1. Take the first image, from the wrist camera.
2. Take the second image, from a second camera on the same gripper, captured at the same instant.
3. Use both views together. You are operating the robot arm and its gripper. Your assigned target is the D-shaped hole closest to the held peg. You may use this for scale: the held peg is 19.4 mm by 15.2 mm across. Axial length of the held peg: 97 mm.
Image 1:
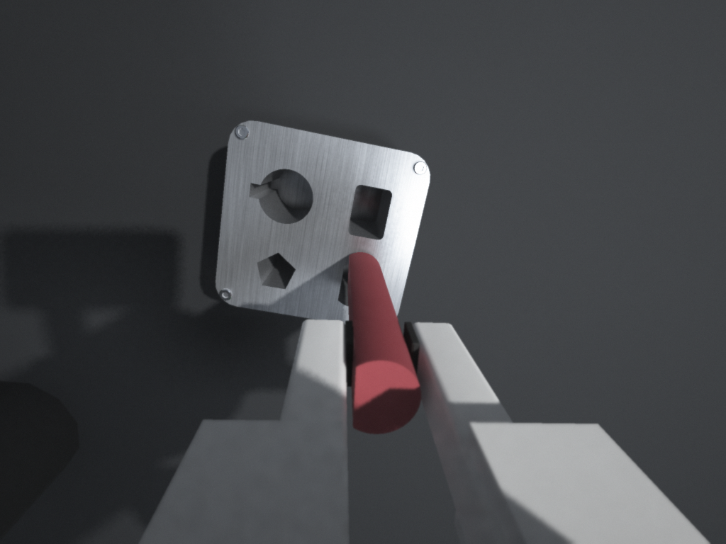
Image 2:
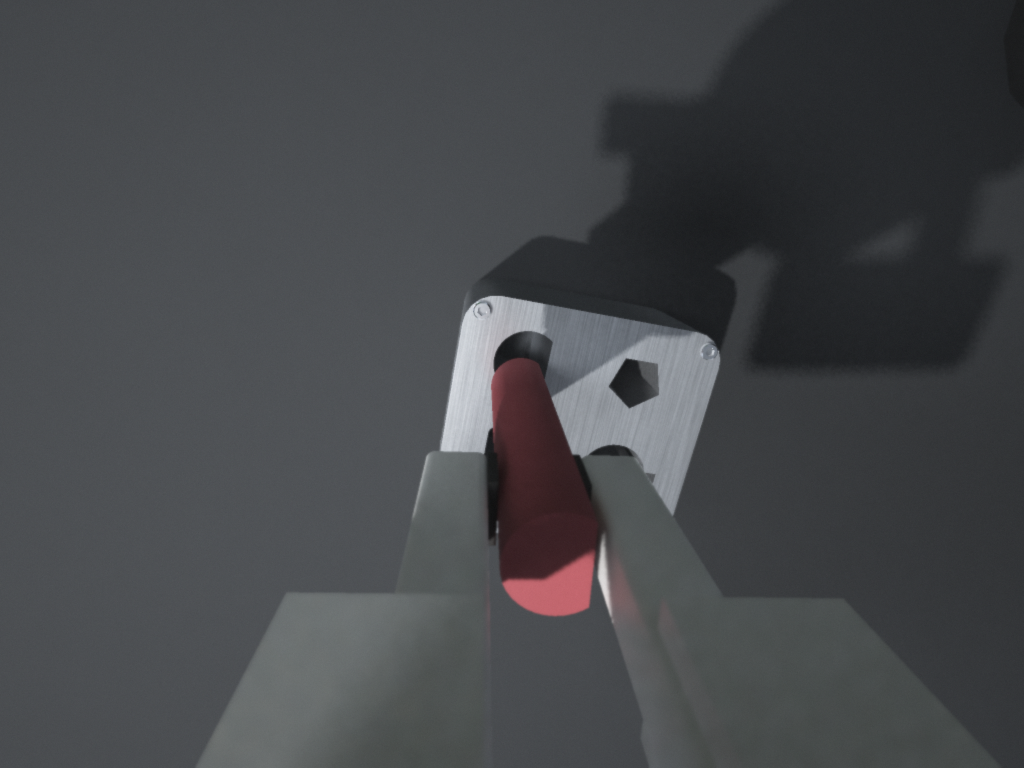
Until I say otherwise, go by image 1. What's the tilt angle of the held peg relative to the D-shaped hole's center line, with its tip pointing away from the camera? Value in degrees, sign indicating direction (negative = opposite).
0
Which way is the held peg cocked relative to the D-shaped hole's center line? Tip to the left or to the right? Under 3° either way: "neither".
neither
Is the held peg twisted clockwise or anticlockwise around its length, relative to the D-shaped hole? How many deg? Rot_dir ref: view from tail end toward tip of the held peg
Anticlockwise, 8°
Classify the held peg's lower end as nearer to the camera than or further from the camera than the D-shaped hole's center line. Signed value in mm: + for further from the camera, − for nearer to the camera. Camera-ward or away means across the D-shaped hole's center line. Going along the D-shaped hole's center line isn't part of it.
-7.0
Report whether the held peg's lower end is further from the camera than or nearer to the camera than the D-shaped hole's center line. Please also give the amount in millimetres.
Nearer, 7.0 mm
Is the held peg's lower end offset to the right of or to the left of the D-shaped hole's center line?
Right
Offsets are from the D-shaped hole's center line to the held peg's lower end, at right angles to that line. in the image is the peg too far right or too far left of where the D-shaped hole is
too far right
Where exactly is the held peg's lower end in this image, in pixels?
(360, 272)
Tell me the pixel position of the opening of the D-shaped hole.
(355, 285)
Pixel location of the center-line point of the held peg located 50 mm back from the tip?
(366, 315)
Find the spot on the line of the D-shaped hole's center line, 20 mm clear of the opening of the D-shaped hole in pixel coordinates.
(356, 300)
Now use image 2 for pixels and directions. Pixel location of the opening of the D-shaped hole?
(526, 363)
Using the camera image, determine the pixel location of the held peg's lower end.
(520, 386)
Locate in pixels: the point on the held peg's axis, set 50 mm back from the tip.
(533, 447)
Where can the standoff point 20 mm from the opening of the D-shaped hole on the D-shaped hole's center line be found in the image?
(533, 381)
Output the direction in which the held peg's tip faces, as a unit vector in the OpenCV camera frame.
[-0.05, -0.29, 0.95]
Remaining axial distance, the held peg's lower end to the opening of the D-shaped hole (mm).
1.9 mm
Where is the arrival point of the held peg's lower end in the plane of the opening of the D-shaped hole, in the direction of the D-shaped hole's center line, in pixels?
(520, 384)
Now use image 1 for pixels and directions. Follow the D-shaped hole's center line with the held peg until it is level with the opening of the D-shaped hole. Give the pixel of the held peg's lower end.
(360, 271)
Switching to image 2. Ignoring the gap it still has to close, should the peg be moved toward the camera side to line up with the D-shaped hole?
Yes
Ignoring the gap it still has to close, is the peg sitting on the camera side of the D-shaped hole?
No
